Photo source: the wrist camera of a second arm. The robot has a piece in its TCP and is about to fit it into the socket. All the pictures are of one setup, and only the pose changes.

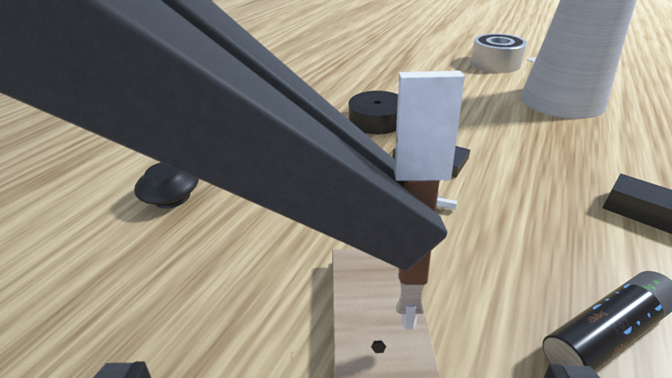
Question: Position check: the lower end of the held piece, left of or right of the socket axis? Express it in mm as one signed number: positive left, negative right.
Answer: -8
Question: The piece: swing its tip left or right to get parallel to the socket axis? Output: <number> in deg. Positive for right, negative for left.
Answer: -1.6
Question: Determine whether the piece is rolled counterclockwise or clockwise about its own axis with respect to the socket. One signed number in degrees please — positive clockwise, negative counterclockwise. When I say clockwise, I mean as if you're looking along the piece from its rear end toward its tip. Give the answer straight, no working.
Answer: +3.6
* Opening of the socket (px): (378, 346)
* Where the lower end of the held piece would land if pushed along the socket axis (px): (405, 344)
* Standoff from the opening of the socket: 11 mm

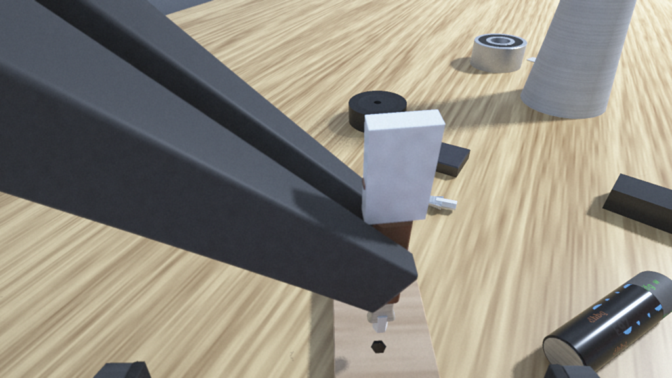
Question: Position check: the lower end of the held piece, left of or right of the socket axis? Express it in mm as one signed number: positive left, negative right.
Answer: 0
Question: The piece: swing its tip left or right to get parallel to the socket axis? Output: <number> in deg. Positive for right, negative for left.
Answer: +1.4
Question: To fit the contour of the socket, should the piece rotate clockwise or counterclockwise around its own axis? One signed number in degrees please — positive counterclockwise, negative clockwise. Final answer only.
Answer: -4.0
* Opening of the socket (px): (378, 346)
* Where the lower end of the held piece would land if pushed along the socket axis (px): (378, 346)
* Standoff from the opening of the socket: 11 mm
